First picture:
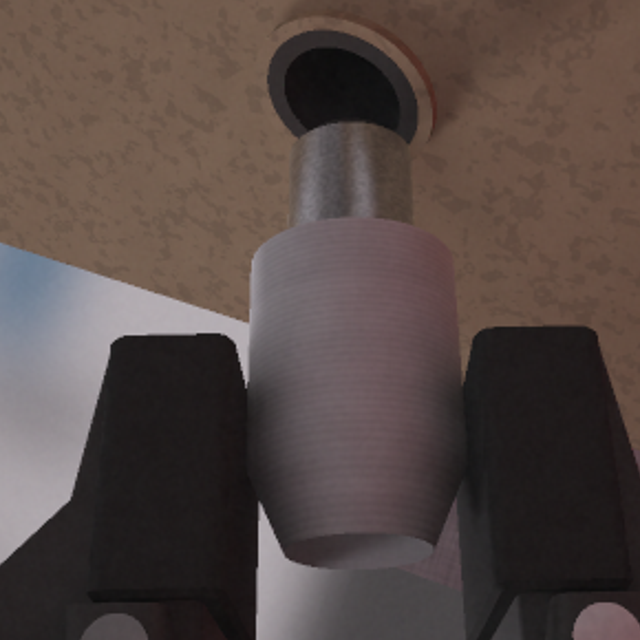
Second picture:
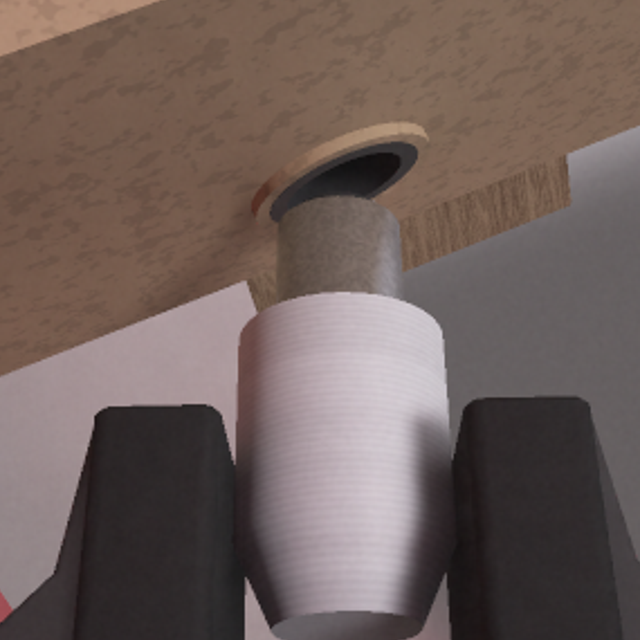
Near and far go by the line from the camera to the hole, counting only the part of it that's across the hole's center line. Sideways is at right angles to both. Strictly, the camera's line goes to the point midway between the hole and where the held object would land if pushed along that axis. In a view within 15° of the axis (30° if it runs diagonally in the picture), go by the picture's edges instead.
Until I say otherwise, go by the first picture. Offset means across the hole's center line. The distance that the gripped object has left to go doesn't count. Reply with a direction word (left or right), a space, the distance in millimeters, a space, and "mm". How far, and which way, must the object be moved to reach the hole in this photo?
left 3 mm
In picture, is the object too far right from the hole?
Yes
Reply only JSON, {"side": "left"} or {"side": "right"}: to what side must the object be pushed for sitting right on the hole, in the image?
{"side": "left"}
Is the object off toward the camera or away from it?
away
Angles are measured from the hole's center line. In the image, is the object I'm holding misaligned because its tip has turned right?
No
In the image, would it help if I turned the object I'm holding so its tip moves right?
Yes
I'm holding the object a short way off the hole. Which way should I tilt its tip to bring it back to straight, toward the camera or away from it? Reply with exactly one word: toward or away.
away
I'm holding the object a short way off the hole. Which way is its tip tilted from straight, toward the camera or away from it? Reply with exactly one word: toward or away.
toward
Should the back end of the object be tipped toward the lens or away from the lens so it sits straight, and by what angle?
Toward the lens, 6°
